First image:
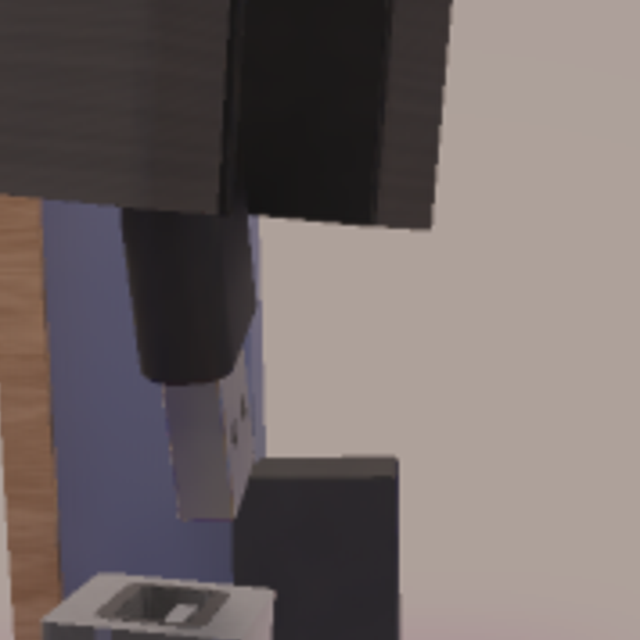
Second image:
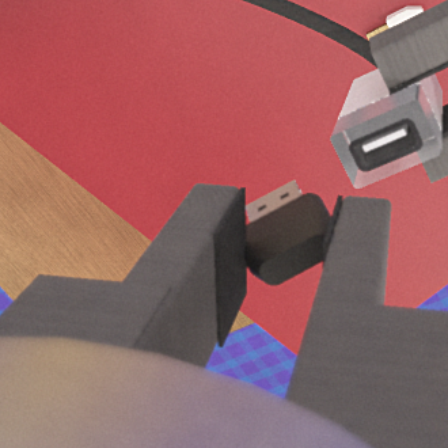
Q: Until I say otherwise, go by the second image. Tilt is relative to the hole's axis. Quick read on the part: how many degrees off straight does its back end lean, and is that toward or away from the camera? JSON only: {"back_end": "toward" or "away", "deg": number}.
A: {"back_end": "toward", "deg": 7}

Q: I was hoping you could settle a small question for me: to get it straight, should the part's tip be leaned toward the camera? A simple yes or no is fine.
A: Yes

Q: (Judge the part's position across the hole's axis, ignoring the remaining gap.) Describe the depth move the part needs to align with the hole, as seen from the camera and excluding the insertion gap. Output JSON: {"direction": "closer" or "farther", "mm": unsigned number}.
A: {"direction": "closer", "mm": 18.7}

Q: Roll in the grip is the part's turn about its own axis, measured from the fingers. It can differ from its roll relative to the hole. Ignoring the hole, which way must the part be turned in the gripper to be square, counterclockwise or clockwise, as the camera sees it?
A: It must be turned clockwise in the gripper.

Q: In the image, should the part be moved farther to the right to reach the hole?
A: Yes

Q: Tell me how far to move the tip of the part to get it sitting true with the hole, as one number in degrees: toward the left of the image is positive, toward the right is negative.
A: -17°

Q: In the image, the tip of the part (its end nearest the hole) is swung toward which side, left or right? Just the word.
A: left
